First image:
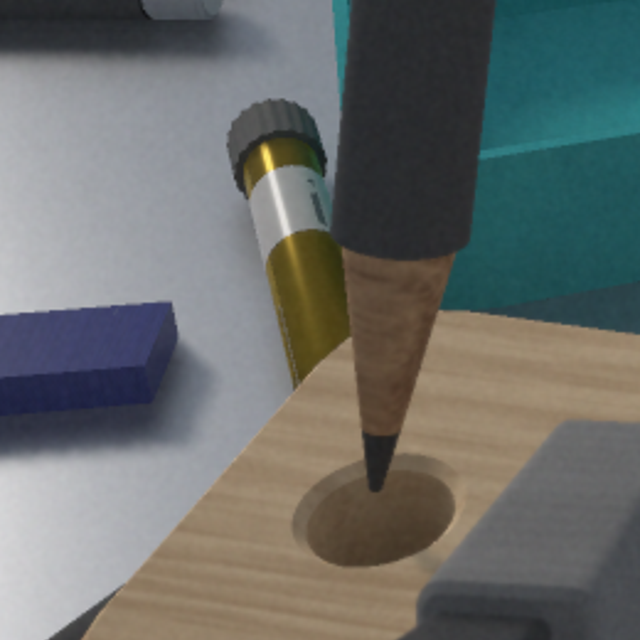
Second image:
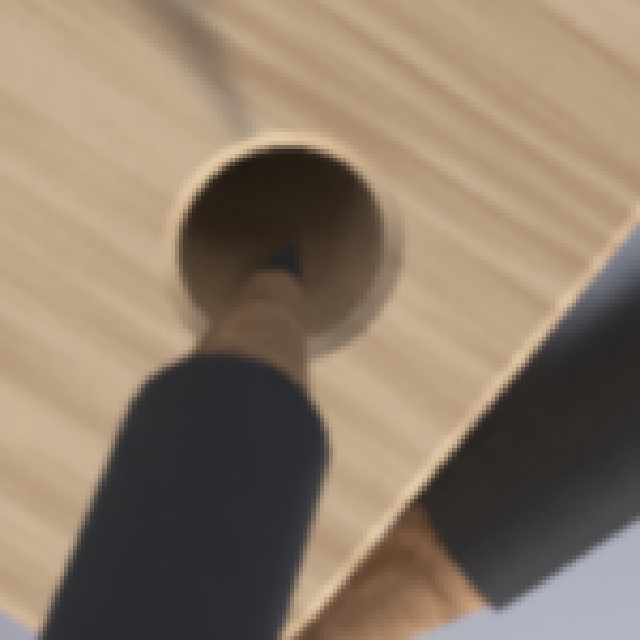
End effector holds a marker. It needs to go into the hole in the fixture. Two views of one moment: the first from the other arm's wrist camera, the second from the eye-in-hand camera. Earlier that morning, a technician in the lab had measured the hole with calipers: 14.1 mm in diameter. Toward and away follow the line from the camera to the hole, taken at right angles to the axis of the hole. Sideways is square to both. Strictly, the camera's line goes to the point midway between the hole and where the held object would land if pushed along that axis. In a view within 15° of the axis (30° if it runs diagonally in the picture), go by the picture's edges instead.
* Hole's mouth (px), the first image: [379, 508]
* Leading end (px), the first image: [375, 488]
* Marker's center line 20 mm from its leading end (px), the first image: [394, 296]
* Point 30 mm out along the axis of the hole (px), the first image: [338, 246]
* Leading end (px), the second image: [289, 251]
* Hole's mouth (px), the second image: [282, 252]
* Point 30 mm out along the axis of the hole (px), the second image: [323, 424]
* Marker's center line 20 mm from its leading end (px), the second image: [241, 396]
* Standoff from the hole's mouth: 0.34 cm
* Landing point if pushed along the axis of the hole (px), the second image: [284, 234]
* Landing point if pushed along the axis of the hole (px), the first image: [379, 516]
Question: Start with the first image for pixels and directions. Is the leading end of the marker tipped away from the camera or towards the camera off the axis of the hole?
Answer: Towards
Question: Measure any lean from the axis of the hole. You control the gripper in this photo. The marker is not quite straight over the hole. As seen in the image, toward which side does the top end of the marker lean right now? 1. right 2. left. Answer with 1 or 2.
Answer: 1
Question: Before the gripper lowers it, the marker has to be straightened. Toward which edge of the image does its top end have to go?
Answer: Left
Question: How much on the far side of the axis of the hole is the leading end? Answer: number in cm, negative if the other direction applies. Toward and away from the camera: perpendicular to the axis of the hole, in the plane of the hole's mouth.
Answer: -0.12
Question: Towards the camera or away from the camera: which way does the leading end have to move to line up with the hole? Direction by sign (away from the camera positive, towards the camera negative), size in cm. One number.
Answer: 0.12
